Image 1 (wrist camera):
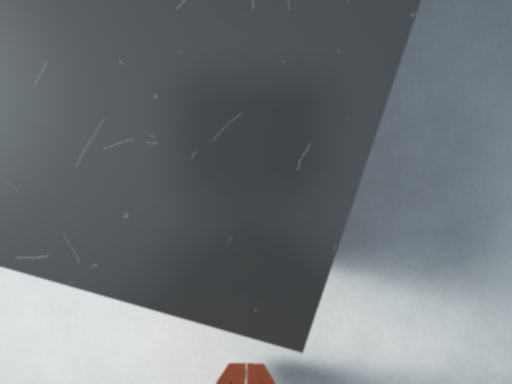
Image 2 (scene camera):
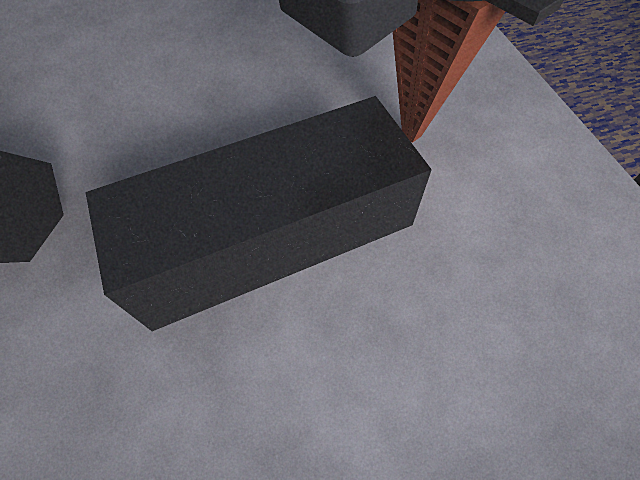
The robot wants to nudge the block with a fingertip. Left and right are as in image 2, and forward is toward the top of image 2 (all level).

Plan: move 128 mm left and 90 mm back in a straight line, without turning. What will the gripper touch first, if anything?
The block
